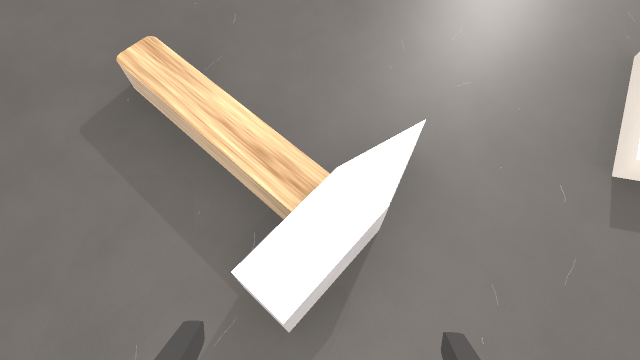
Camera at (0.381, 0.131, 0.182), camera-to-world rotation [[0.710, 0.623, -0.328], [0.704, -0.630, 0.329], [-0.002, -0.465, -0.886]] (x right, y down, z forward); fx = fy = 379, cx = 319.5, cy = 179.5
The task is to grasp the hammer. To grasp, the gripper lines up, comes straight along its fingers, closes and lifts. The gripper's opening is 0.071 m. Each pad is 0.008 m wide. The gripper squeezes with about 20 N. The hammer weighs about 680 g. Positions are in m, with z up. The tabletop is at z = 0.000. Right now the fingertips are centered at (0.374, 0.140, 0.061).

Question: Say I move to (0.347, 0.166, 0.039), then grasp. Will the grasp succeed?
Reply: No

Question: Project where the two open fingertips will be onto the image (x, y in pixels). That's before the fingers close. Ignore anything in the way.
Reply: (231, 236) and (411, 243)
